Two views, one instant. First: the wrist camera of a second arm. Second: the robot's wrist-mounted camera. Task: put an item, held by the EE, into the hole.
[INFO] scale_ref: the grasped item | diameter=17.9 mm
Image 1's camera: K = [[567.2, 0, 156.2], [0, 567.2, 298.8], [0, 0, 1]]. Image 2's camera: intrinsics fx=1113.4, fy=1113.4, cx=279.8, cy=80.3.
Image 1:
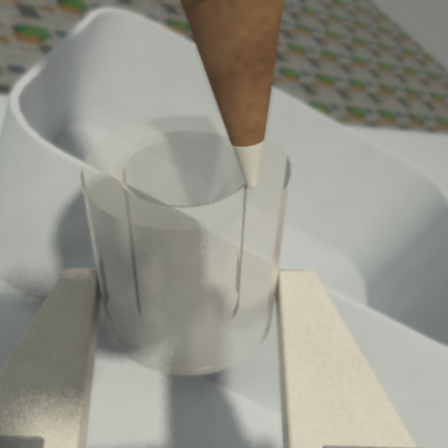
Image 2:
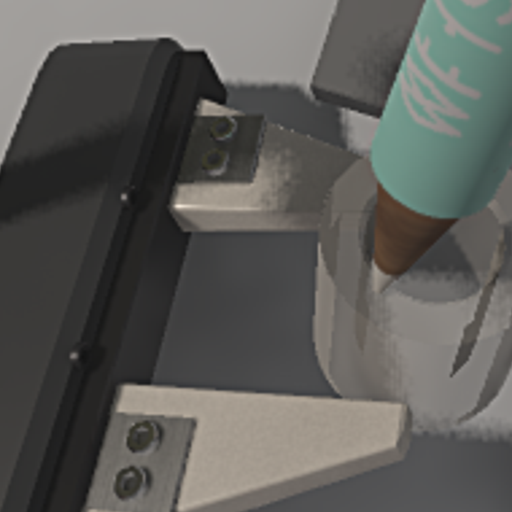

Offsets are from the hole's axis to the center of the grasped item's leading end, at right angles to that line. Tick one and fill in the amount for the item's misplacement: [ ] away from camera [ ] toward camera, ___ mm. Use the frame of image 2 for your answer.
Toward camera, 11.8 mm
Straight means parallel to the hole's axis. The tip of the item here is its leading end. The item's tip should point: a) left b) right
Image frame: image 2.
b
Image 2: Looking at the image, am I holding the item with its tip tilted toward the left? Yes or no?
Yes
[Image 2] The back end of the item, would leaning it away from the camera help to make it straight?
No
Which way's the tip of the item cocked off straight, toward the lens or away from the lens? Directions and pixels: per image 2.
Toward
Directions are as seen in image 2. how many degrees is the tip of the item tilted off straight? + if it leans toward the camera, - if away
+9°
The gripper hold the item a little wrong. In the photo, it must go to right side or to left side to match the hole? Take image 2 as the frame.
Right side
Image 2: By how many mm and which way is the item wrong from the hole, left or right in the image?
7.2 mm left
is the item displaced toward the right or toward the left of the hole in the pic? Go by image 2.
toward the left
